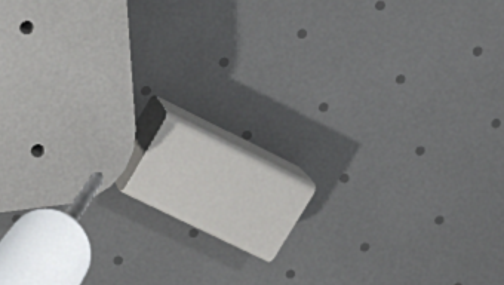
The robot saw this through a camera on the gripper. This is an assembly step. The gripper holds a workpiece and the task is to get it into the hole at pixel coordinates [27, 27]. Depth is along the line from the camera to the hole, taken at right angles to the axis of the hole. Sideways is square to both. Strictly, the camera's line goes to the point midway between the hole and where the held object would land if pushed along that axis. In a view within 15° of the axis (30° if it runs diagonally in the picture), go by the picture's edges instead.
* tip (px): [100, 173]
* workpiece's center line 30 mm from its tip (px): [47, 252]
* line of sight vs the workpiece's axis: 20°
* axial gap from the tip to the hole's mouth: 44.4 mm
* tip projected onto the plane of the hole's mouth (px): [47, 68]

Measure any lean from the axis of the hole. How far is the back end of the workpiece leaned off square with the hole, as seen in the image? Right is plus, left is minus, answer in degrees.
-17°

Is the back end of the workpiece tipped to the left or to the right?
left

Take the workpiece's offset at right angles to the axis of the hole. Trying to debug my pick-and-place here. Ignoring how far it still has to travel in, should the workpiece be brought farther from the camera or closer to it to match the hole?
Closer

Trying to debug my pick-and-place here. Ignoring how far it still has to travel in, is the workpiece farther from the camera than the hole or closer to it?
Farther

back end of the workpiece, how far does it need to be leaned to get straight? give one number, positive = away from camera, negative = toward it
+16°
